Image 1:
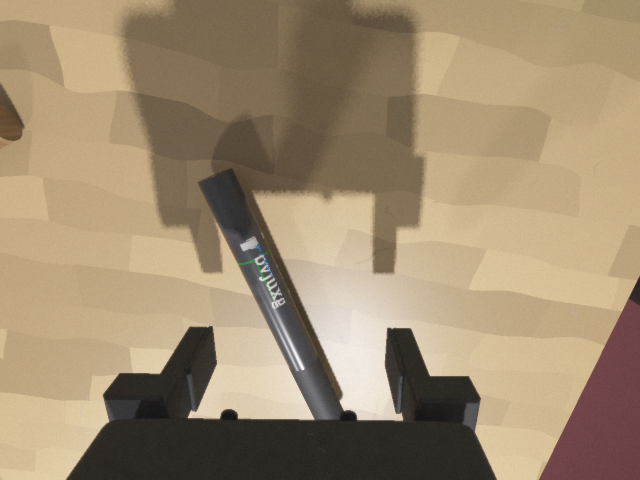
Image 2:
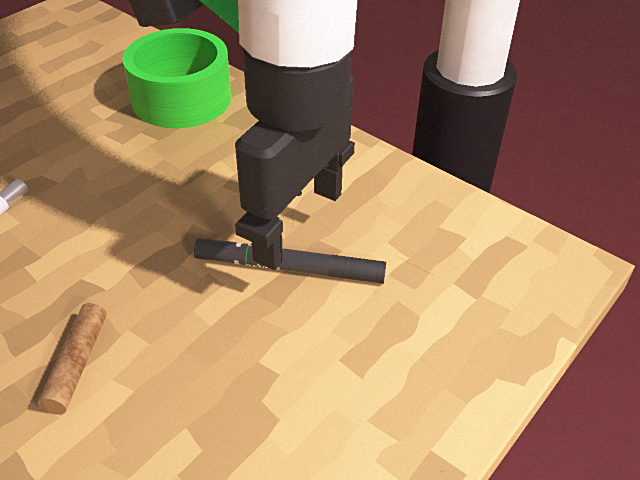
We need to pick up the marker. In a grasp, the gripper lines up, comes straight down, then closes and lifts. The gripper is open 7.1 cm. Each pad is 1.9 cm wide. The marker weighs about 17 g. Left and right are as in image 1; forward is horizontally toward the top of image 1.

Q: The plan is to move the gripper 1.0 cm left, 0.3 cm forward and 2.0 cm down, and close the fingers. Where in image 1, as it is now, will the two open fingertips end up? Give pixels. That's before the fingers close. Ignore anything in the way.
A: (205, 313) and (357, 314)

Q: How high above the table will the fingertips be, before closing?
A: 1.4 cm

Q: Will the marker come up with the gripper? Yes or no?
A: No

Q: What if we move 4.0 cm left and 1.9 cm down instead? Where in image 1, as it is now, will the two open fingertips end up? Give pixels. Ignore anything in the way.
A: (141, 319) and (292, 320)

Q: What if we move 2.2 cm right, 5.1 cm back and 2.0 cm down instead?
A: (277, 406) and (416, 407)

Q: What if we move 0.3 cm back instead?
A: (215, 351) and (384, 352)
